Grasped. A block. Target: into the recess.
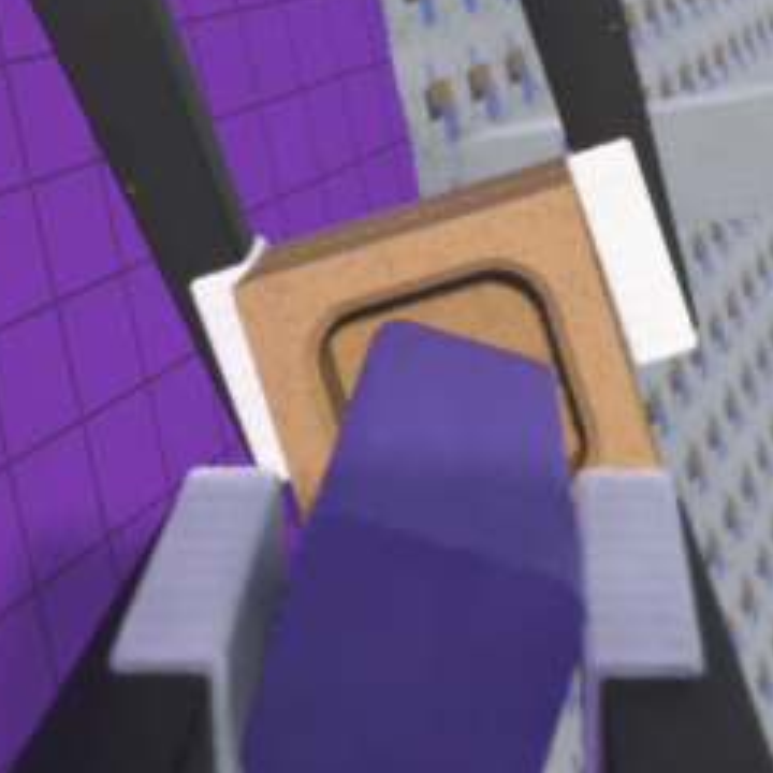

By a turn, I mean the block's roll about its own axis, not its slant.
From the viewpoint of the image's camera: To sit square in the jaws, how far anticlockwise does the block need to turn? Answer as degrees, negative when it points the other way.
17
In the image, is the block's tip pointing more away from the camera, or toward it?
Away
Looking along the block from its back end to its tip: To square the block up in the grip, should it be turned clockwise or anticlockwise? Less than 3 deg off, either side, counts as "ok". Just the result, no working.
Anticlockwise
